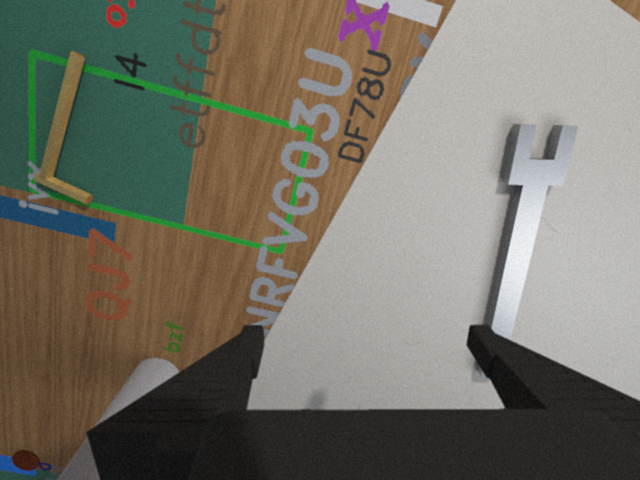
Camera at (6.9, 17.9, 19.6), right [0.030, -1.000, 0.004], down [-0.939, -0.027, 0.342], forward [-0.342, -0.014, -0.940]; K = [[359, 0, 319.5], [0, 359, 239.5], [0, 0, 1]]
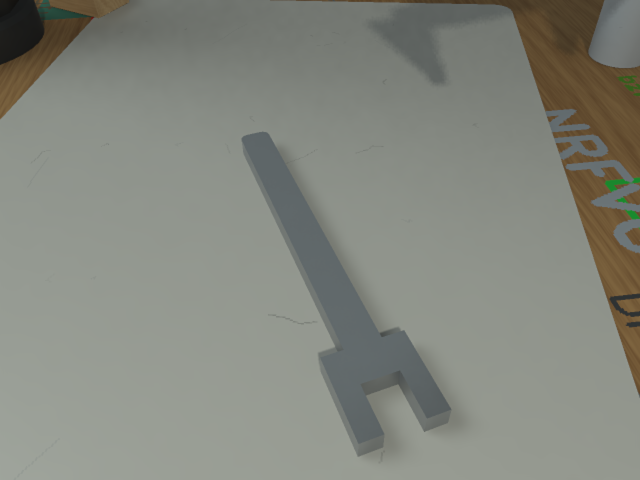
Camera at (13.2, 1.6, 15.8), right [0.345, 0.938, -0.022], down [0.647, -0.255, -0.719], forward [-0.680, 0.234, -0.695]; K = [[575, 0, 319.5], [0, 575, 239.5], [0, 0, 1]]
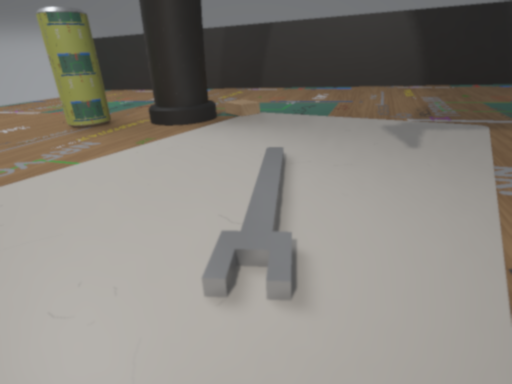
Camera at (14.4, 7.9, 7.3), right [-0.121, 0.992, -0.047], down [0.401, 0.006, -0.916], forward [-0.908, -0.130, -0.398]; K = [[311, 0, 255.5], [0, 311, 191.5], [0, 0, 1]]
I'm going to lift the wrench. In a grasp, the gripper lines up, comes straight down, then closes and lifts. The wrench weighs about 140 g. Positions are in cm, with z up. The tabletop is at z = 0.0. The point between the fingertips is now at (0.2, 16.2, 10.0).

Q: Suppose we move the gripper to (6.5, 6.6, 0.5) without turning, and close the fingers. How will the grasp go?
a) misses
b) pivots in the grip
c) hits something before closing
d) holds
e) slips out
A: d

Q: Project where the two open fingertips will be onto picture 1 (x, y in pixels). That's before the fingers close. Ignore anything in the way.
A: (478, 123) and (603, 123)
